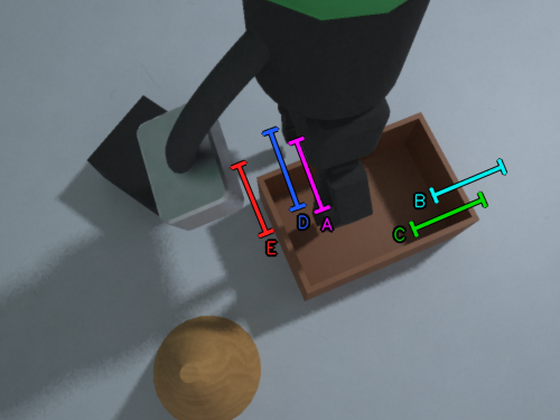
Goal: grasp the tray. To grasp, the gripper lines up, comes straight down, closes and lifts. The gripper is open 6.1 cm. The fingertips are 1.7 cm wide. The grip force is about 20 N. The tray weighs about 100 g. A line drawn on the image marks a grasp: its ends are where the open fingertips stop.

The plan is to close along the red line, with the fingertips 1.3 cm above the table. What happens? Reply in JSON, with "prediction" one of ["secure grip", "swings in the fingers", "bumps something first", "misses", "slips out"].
{"prediction": "bumps something first"}
